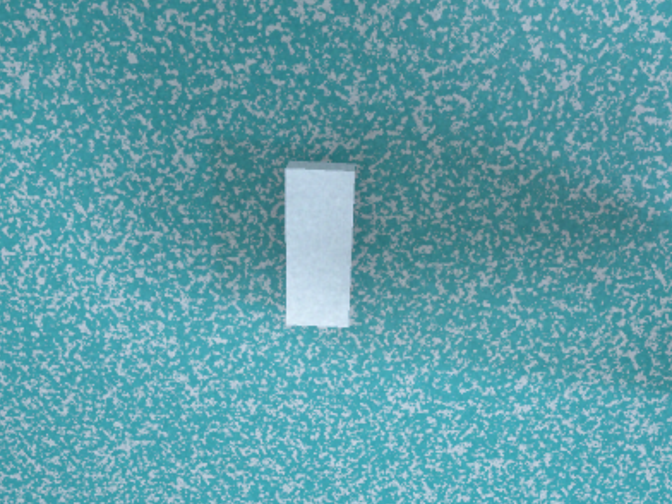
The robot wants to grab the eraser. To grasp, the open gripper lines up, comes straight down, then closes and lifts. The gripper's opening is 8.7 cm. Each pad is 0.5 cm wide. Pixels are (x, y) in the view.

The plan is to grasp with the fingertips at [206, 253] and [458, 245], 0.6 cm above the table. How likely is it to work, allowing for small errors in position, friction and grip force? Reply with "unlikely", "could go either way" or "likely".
likely
